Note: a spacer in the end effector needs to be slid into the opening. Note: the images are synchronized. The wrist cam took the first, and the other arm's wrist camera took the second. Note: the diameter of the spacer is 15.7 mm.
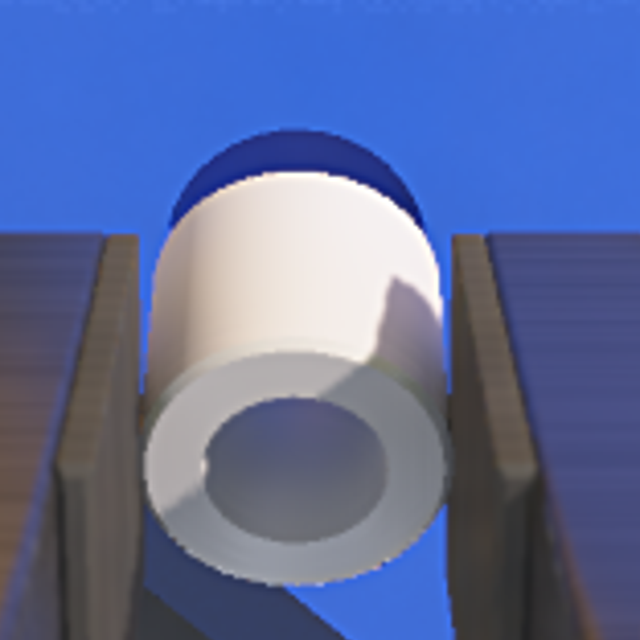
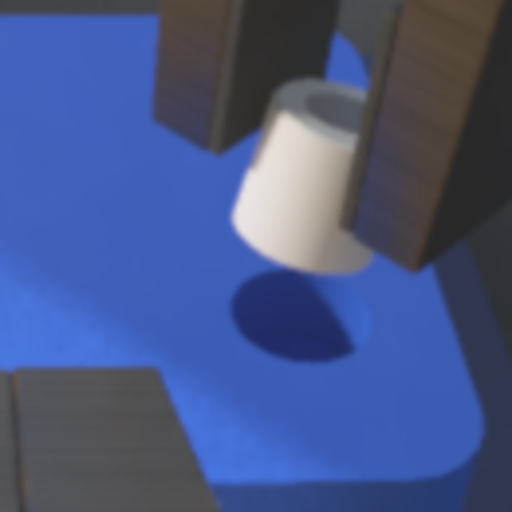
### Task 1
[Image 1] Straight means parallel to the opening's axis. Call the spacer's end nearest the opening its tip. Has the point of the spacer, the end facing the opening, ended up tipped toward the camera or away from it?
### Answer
Toward the camera
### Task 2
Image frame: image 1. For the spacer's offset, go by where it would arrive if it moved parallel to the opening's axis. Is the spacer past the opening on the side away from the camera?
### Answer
No
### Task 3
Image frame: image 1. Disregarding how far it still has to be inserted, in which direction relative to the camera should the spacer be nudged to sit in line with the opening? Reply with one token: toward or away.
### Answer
away
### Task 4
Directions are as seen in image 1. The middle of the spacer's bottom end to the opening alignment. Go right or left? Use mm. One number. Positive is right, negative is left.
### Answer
0.0
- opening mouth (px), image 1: (296, 255)
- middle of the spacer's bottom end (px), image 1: (296, 293)
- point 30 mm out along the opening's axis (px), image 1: (296, 469)
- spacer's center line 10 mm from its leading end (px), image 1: (295, 405)
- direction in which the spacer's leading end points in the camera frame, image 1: [0.01, -0.51, 0.86]
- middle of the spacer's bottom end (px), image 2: (303, 234)
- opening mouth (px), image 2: (300, 314)
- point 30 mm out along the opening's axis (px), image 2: (343, 105)
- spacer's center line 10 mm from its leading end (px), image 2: (330, 156)
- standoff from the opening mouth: 13.7 mm
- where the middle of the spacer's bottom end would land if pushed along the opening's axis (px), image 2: (285, 326)
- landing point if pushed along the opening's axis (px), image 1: (296, 211)
